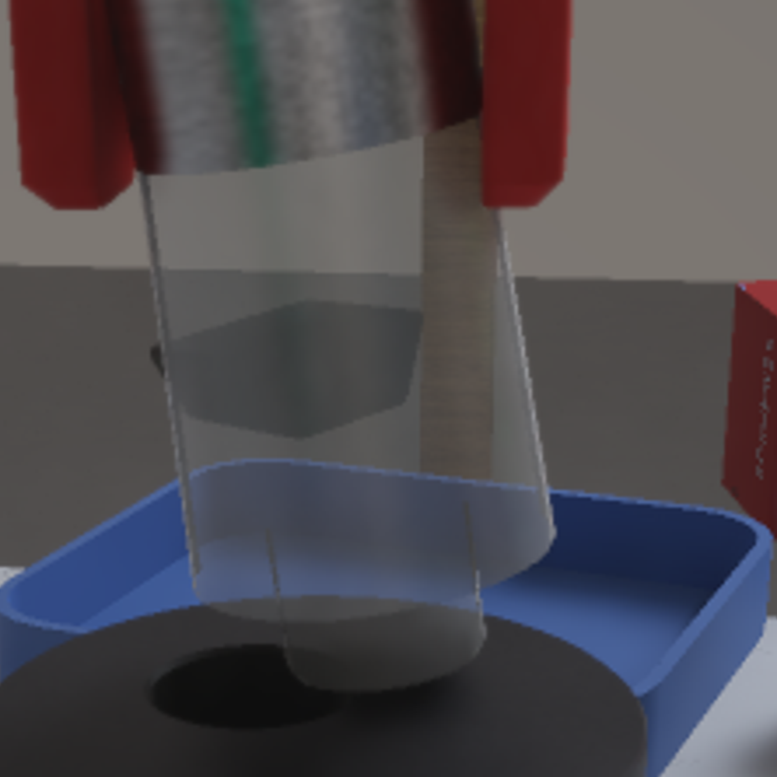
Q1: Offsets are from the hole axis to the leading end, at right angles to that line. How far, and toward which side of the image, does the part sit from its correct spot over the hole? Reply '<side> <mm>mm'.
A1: right 10.5mm

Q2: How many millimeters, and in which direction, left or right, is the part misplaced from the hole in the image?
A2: 10.5 mm, right

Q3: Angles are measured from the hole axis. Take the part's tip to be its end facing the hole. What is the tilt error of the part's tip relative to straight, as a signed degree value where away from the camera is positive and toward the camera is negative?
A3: -2°

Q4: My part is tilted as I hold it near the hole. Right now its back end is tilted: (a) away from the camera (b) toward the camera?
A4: a

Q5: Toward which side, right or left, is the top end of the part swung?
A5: left

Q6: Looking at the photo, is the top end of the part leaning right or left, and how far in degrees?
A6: Left, 8°

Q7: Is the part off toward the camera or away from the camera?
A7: away from the camera

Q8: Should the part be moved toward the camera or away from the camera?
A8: toward the camera
